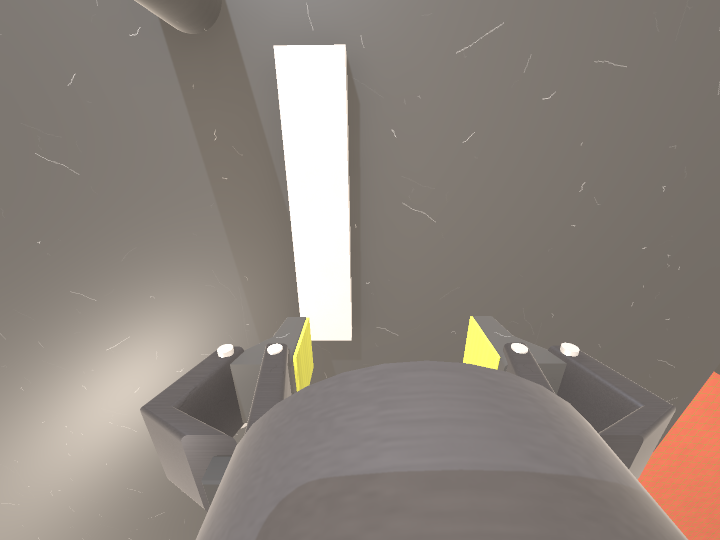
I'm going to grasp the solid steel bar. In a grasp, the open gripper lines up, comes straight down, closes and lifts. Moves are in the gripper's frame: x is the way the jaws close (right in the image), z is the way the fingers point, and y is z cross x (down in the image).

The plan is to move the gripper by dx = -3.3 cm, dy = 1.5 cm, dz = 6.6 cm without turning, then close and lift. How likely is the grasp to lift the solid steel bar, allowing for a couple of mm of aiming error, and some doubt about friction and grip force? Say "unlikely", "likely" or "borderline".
borderline
